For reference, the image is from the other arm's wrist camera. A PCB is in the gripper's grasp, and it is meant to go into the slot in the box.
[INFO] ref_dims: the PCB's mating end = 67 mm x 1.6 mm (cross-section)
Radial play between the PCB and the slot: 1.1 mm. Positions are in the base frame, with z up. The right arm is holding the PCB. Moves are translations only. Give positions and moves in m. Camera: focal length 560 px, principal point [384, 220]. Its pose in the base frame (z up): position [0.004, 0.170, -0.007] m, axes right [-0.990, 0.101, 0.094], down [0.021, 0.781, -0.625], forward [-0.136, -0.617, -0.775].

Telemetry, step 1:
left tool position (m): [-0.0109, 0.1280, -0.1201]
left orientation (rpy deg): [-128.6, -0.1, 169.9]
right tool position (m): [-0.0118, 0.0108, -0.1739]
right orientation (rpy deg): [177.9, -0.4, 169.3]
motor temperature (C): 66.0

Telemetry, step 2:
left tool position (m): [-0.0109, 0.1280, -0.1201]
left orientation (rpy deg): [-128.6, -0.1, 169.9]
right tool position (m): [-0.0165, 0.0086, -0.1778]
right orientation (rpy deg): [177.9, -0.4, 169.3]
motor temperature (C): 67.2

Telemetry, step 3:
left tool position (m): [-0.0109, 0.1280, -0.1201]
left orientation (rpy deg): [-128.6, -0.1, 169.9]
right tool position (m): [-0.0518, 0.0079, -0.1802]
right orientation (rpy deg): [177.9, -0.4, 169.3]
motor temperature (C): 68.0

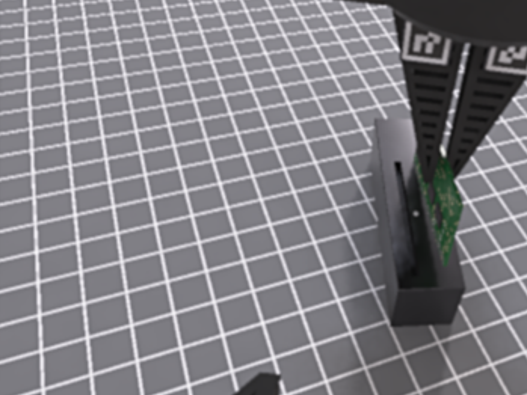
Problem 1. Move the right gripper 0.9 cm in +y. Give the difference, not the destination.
[0.0000, 0.0090, 0.0000]
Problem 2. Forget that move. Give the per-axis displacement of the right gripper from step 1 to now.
[-0.0400, -0.0029, -0.0063]
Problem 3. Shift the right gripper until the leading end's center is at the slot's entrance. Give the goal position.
[-0.0417, 0.0075, -0.1834]
